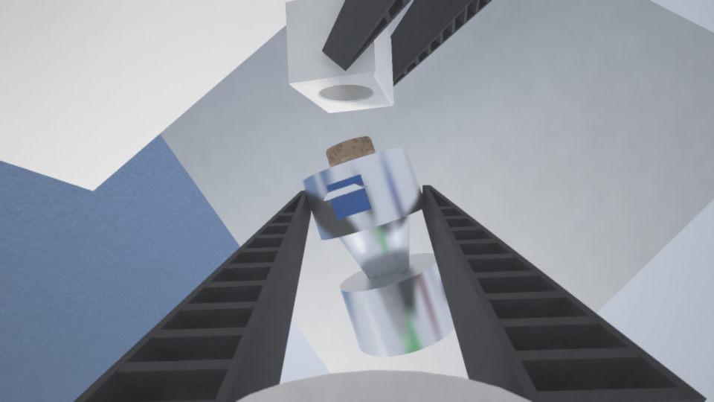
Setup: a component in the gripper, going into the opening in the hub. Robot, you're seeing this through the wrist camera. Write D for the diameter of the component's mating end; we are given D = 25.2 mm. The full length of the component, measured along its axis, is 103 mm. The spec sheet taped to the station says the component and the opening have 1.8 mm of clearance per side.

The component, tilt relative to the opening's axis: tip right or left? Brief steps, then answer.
Tip at [347, 144]
50 mm back along its center line: [376, 233]
If it were straight, that would be at [351, 238]
The difference has a component of 25.0 px right
At about 1.88 px/mm, that's 25.0 / 1.88 = 13.3 mm
Its rear end leans asin(13.3 / 50) = 15° that way, so its tip points left
=> Left

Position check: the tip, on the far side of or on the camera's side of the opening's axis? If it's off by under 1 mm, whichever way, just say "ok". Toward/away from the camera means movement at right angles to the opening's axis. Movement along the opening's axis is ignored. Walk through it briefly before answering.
Tip at [347, 144], opening at [345, 94]
Gap along the axis ≈ 27.8 mm
Pushed straight in, it lands at [345, 92]
Its miss has a component of 2.4 px towards the camera
Scale that way ≈ 0.6 px/mm
Offset = 2.4 / 0.6 = 4.0 mm
=> Camera's side

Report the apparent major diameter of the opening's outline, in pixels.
53

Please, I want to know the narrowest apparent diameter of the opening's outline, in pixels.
17

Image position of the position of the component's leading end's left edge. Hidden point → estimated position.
[326, 151]

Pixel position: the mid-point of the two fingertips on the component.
[365, 199]

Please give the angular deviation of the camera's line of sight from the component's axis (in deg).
81

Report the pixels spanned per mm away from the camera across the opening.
0.6

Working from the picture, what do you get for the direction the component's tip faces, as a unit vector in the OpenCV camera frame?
[-0.31, -0.95, 0.00]

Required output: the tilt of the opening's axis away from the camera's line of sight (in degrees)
72

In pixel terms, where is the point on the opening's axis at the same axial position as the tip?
[347, 145]

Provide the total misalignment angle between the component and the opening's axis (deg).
15
